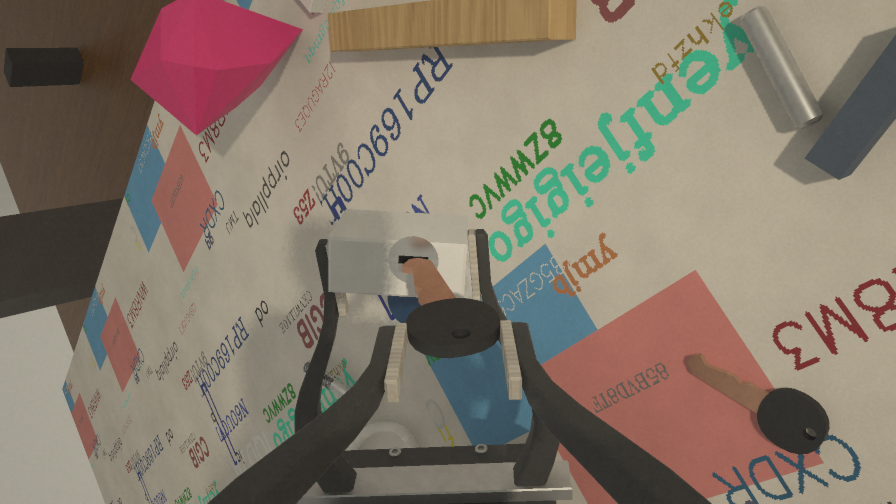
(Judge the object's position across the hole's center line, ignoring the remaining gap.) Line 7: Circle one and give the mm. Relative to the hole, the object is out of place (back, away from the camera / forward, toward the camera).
Forward, toward the camera, 2.1 mm
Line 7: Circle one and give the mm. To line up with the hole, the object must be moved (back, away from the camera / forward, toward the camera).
Back, away from the camera, 2.1 mm
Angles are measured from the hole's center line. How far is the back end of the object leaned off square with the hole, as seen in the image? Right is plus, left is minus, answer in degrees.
19°
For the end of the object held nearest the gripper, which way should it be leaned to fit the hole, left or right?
left
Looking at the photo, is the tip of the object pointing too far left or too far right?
It's pointing too far left.
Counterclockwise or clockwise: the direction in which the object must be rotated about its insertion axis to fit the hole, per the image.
clockwise
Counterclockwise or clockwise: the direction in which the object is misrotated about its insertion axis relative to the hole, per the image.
counterclockwise
